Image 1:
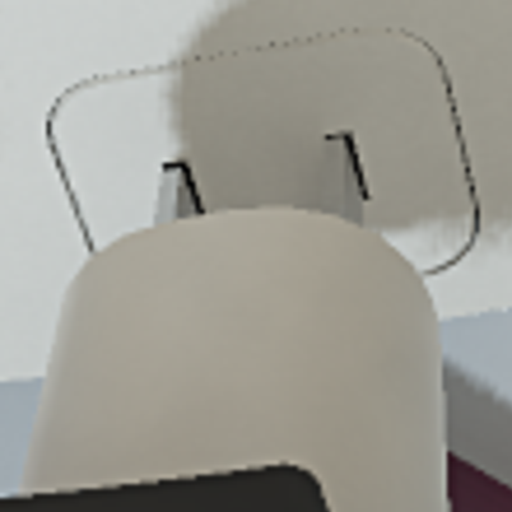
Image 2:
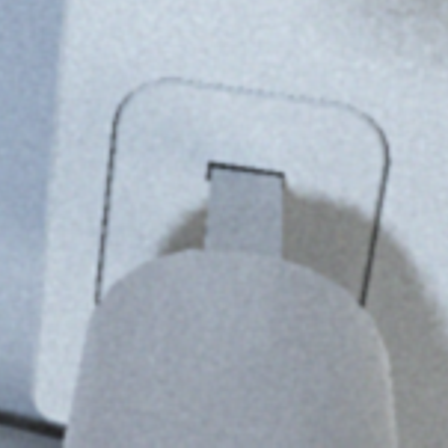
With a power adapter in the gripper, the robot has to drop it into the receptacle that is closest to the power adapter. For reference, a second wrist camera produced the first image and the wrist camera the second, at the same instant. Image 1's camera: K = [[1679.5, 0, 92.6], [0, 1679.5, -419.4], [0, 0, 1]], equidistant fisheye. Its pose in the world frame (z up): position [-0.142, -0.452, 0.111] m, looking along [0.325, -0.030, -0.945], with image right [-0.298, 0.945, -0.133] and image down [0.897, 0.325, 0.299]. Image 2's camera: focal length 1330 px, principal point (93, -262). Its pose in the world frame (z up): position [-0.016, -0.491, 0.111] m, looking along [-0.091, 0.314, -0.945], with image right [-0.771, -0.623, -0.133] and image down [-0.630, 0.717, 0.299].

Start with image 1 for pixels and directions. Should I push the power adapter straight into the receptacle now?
Yes. It's lined up and straight, so slide it straight in.
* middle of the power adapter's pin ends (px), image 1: (263, 183)
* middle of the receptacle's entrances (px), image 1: (265, 183)
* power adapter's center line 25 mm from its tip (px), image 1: (243, 414)
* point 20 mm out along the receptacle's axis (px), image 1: (251, 361)
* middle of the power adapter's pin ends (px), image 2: (238, 235)
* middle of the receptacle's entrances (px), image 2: (236, 235)
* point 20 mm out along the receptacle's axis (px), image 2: (229, 403)
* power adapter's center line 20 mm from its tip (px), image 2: (231, 403)
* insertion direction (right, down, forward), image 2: [0.13, -0.30, 0.95]
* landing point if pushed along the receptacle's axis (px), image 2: (238, 234)
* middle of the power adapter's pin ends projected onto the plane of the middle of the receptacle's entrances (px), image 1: (263, 182)
